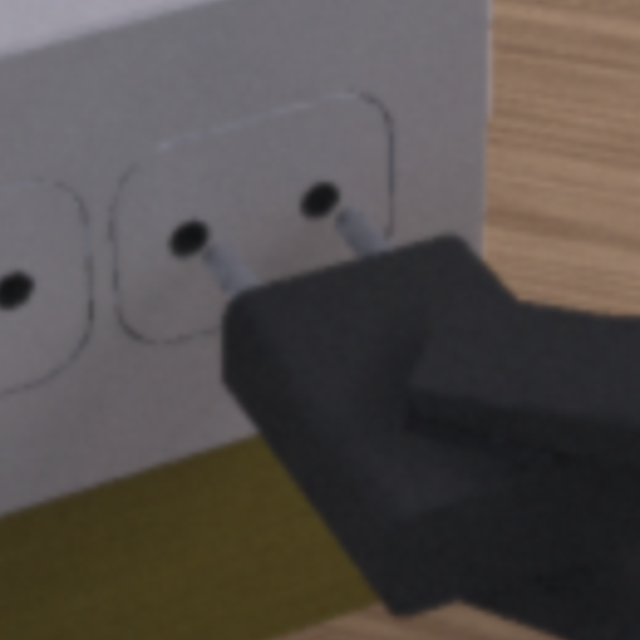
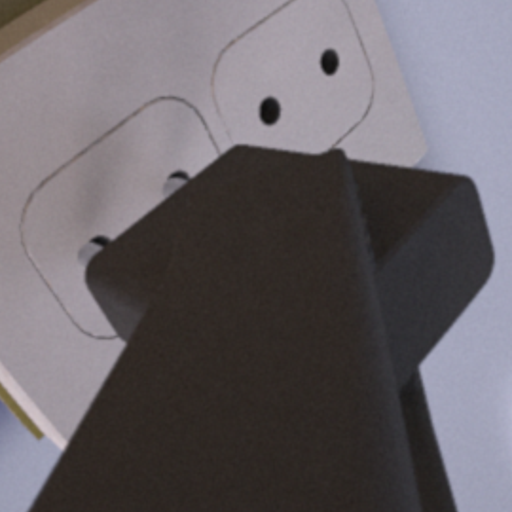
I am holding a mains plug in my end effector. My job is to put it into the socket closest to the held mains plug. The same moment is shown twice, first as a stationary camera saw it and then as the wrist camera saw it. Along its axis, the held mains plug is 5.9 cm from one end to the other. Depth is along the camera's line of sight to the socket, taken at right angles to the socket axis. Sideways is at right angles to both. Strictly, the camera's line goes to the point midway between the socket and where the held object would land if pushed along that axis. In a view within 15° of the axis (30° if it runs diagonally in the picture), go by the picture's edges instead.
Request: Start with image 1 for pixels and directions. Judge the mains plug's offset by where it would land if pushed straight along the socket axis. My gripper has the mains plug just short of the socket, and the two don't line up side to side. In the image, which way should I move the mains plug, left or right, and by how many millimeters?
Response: Left, 1 mm
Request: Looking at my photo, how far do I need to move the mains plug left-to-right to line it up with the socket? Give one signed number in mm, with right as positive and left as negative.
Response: -1 mm
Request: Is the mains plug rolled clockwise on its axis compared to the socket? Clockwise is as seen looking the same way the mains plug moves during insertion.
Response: Yes
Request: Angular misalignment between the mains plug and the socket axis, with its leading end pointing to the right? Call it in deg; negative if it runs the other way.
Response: 0
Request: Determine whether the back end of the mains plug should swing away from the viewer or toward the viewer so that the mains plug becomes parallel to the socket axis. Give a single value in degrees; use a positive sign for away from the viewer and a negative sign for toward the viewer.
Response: 0
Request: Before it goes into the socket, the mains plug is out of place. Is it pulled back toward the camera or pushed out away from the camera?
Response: Pushed out
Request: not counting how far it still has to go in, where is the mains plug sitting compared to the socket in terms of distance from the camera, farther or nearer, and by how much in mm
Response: farther, 3 mm
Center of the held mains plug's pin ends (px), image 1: (281, 235)
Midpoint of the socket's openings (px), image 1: (255, 219)
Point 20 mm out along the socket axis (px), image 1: (327, 308)
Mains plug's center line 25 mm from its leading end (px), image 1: (374, 349)
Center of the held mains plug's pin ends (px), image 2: (130, 221)
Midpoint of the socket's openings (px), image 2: (140, 218)
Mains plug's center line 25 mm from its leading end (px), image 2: (218, 251)
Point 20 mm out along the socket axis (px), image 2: (207, 240)
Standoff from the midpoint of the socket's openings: 2 mm
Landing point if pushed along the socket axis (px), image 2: (123, 219)
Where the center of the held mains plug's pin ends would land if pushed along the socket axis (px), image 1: (273, 225)
